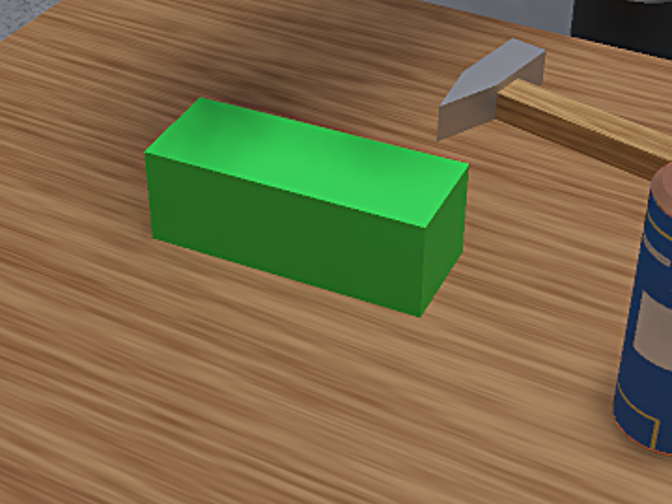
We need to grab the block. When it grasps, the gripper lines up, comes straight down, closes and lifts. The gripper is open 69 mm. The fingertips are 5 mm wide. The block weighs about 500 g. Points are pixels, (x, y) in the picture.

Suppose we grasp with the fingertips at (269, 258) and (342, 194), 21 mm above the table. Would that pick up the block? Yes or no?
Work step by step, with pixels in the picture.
Way in: a finger hits the block at (339, 137).
Answer: No
